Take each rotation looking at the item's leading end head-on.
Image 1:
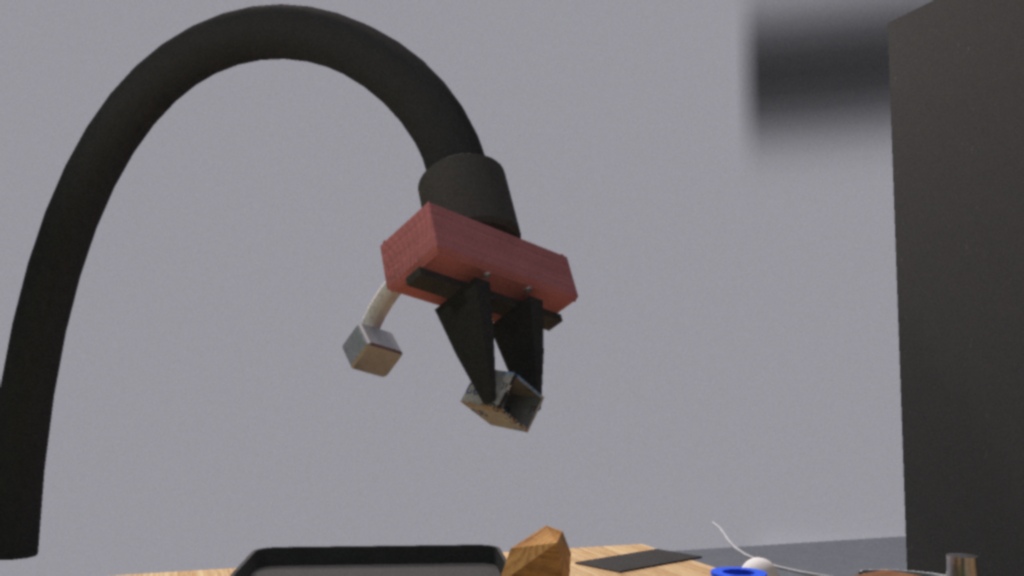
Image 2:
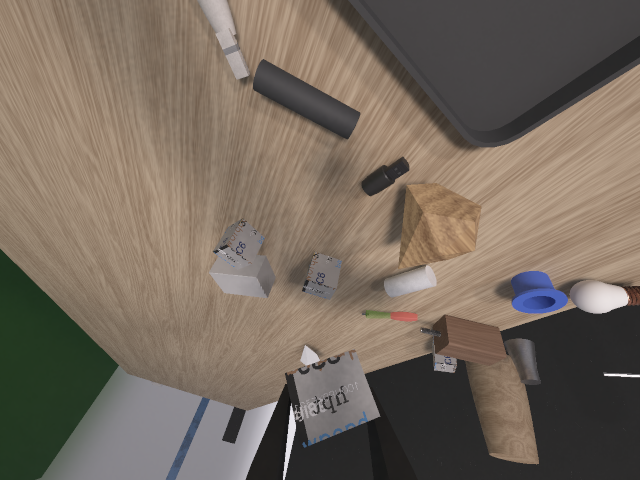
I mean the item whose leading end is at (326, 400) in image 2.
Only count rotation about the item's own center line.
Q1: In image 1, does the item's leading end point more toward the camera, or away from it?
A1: Toward
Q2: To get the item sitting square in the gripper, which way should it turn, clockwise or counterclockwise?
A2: Counterclockwise
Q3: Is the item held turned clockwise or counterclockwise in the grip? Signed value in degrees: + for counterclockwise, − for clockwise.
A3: -20
